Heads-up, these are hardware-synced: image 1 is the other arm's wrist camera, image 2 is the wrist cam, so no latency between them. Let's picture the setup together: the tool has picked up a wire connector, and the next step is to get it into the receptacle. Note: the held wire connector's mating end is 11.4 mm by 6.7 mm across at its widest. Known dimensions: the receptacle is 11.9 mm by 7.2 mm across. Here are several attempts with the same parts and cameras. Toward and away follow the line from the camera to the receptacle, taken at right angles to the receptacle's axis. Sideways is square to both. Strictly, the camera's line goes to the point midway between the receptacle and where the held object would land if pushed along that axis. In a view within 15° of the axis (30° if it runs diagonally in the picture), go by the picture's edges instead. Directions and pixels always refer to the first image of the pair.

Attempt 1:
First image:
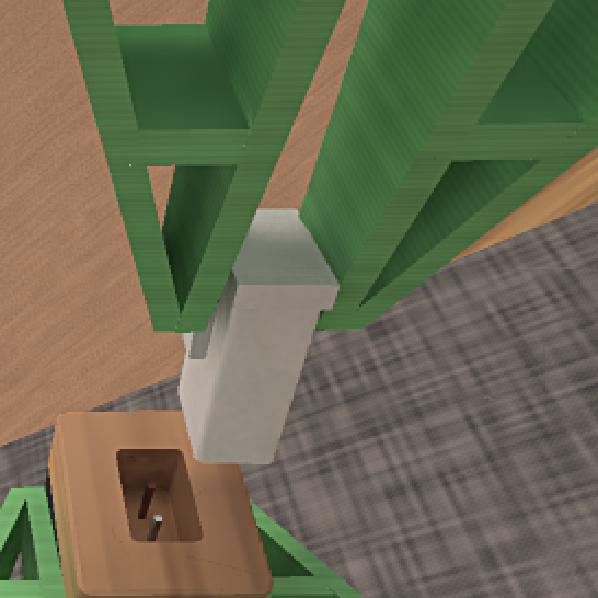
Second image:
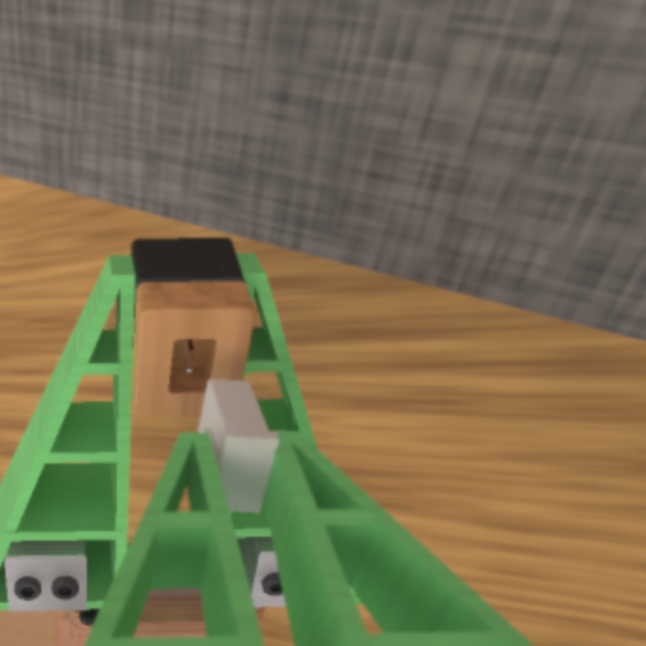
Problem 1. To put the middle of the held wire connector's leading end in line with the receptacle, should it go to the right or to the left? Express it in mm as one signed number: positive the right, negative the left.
-3.4

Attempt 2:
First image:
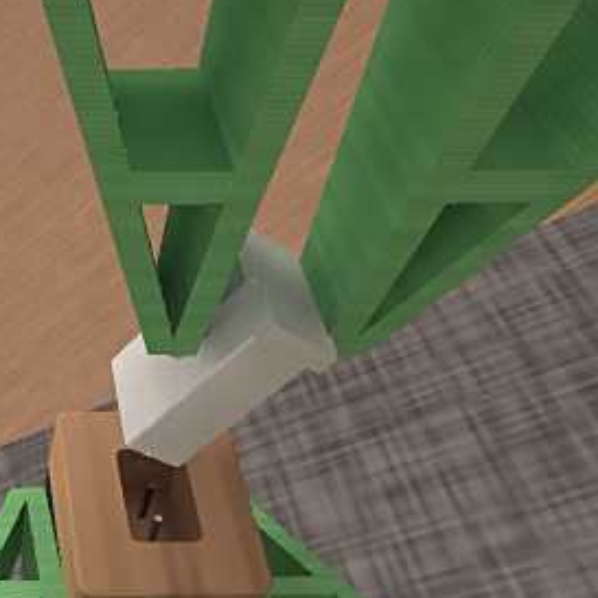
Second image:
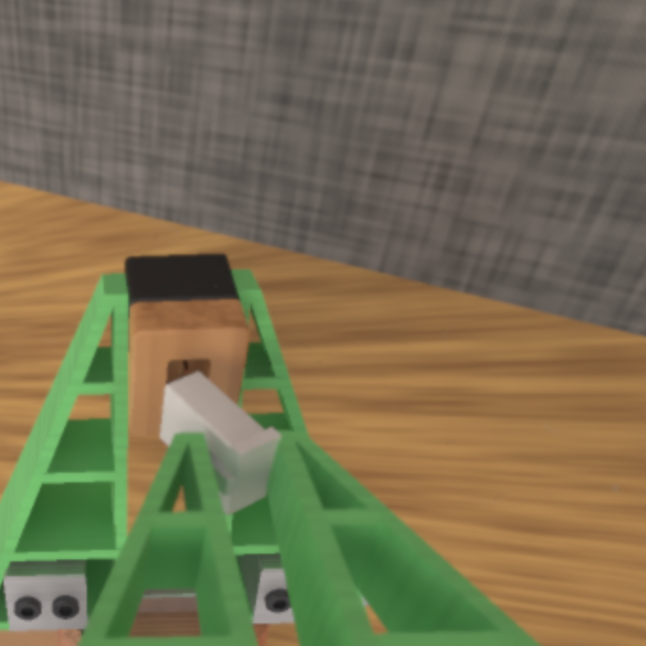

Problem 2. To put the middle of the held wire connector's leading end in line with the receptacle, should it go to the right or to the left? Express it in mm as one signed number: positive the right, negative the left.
+3.7

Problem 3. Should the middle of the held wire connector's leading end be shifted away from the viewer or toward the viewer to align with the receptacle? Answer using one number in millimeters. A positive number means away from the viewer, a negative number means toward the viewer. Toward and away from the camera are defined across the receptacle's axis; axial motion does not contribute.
-2.3

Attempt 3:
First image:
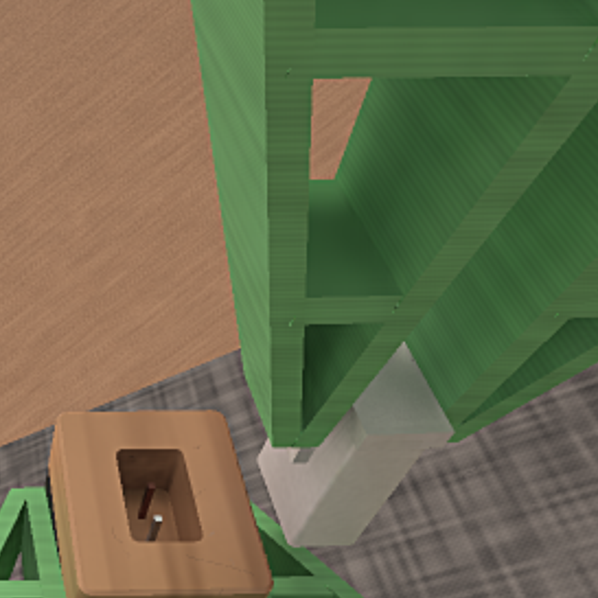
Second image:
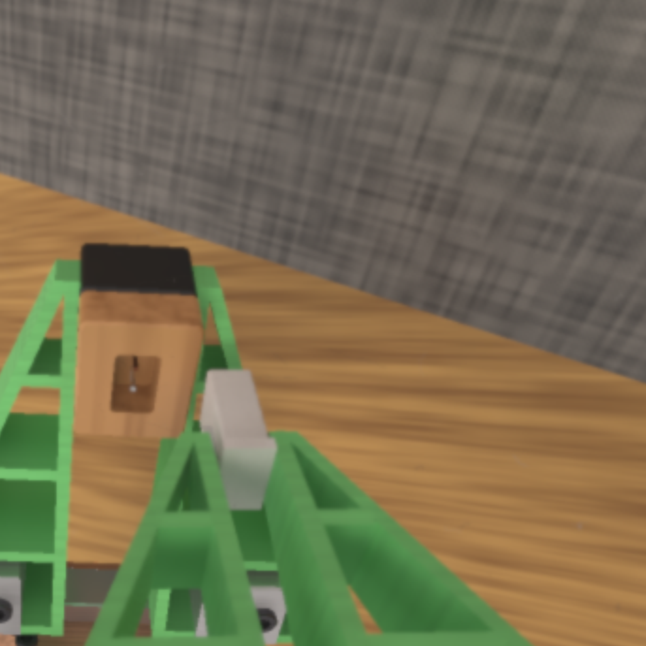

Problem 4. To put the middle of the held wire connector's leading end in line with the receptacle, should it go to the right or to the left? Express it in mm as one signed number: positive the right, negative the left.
-13.0

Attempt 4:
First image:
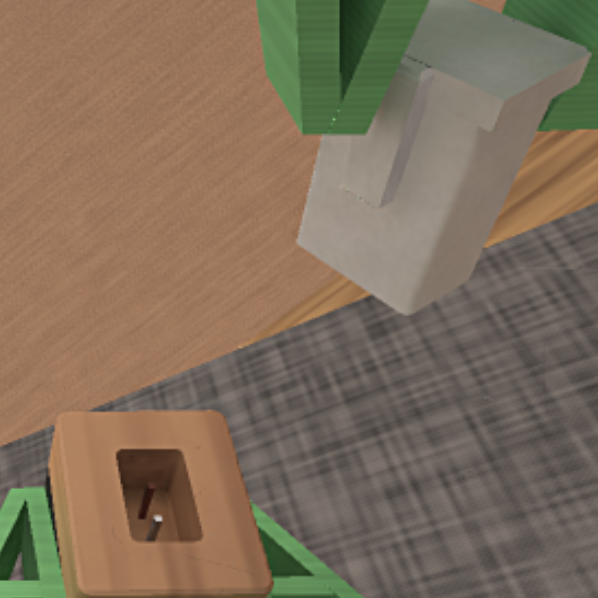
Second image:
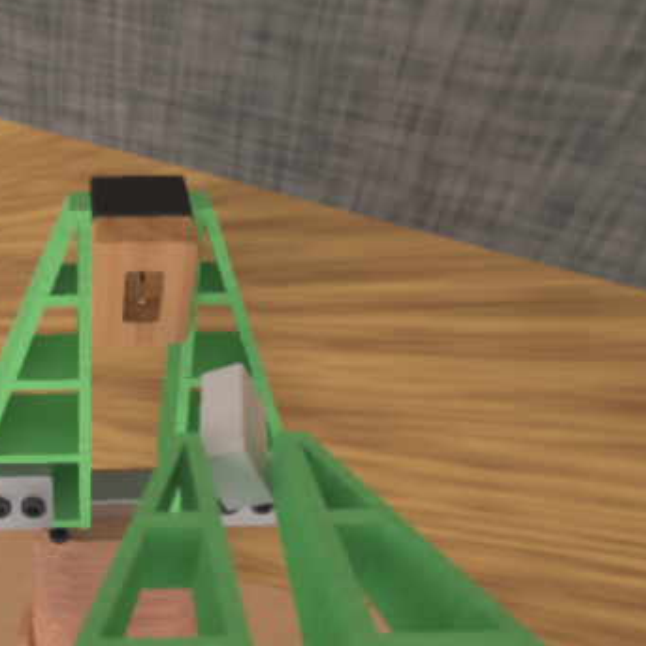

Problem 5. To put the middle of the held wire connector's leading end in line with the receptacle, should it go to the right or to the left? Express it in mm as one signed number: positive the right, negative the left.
-9.4

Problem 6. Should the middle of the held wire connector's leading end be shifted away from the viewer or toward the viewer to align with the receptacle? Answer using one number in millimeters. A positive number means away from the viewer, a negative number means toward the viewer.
-8.1

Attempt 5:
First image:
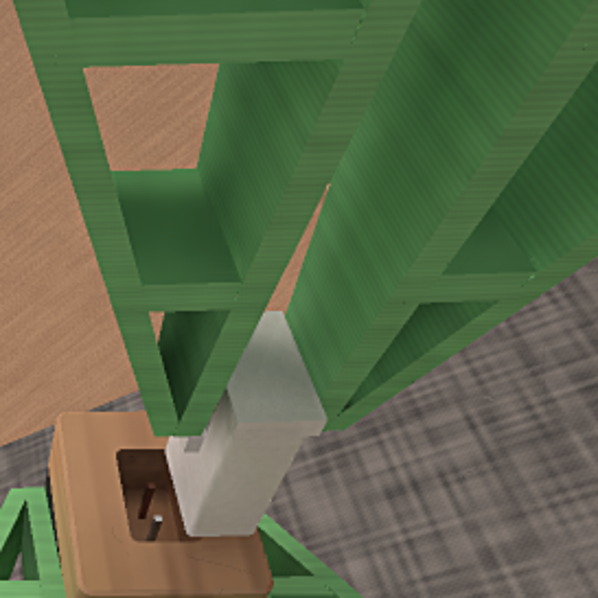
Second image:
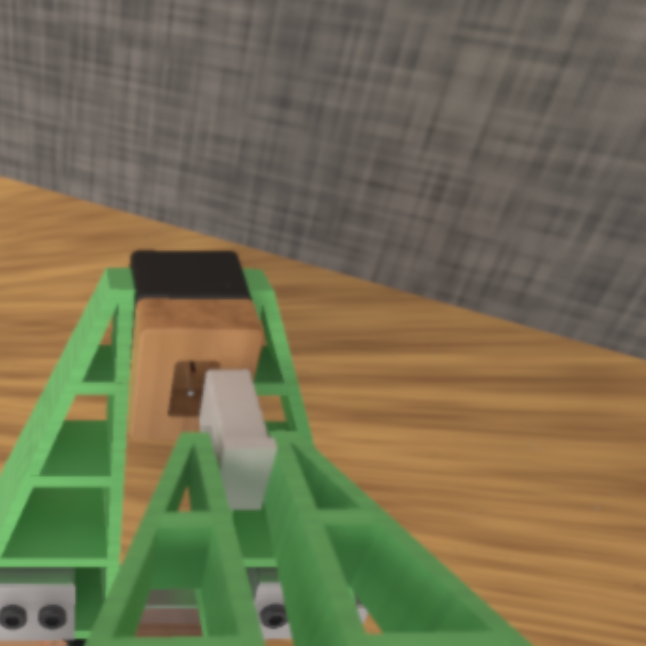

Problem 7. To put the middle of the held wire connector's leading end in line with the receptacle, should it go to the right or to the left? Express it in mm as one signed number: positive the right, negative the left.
-4.4

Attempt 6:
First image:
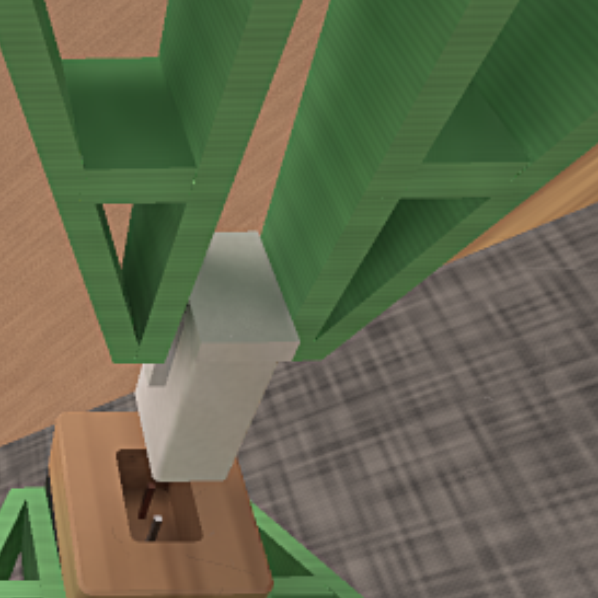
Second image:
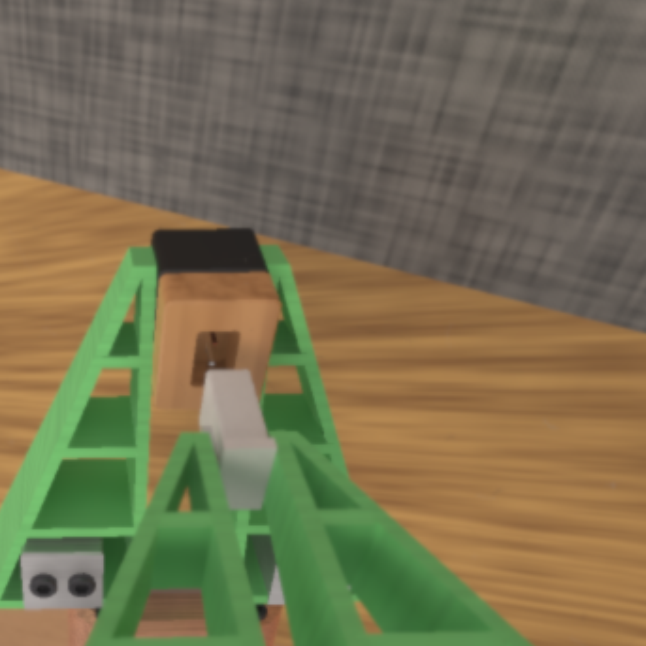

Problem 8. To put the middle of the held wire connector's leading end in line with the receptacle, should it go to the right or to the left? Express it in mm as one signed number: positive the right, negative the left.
0.0

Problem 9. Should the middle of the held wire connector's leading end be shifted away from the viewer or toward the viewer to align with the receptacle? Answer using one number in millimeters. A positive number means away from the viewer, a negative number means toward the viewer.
0.0
